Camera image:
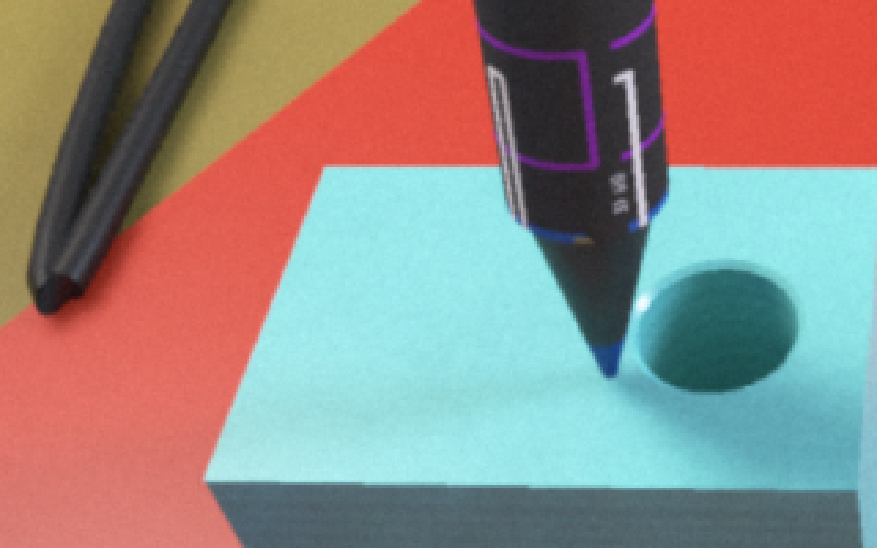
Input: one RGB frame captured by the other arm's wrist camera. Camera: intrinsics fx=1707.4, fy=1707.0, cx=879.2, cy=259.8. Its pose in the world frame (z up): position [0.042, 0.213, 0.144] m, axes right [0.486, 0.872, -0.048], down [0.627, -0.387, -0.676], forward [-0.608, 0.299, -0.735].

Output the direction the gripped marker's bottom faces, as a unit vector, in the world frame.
[0.08, -0.11, -0.99]
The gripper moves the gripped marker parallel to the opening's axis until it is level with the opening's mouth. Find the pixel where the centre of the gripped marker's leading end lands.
x=610, y=375
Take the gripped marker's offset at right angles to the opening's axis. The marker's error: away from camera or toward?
Toward the camera.
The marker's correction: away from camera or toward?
Away from the camera.
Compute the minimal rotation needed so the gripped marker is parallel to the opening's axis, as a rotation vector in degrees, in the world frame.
[7, 4, 0]
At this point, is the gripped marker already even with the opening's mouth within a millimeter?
Yes
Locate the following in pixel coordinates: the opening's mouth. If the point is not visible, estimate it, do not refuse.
x=716, y=324
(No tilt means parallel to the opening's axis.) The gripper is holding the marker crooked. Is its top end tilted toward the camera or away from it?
away
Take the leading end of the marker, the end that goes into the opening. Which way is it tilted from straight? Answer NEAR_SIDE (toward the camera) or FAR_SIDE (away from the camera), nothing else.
NEAR_SIDE
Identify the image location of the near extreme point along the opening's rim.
x=732, y=386
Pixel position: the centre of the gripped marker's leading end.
x=610, y=373
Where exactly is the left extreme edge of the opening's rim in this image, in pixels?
x=635, y=342
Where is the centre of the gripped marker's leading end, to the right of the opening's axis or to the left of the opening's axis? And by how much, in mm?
9.6 mm left
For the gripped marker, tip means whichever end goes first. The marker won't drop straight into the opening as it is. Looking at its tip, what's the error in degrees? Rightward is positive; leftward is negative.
-5°
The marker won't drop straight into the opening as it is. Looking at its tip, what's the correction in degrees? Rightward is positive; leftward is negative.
+5°
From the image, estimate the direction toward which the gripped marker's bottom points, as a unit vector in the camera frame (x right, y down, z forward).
[-0.01, 0.76, 0.65]
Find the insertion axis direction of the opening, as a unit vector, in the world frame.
[0.00, 0.00, -1.00]
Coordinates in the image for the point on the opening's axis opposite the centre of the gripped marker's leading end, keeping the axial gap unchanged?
x=716, y=322
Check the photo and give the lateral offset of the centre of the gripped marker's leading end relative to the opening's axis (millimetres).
10.1
